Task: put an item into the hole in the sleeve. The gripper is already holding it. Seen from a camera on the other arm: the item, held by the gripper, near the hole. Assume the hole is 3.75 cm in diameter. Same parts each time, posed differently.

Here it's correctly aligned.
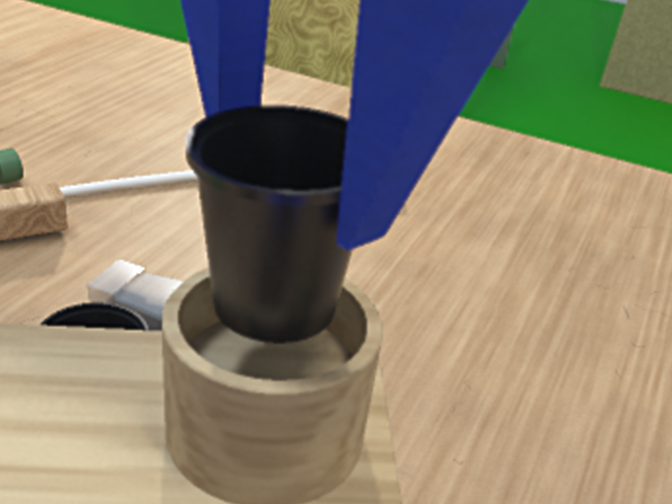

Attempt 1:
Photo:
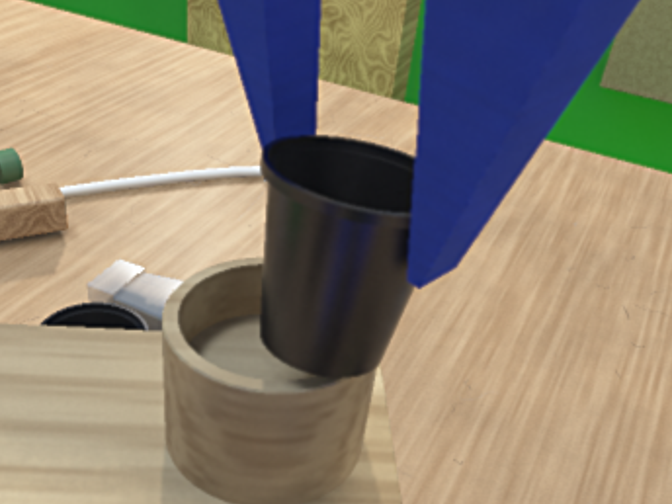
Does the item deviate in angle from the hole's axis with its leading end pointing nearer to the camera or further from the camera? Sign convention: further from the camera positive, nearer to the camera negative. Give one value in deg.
-7
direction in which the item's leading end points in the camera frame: [-0.19, 0.84, 0.50]
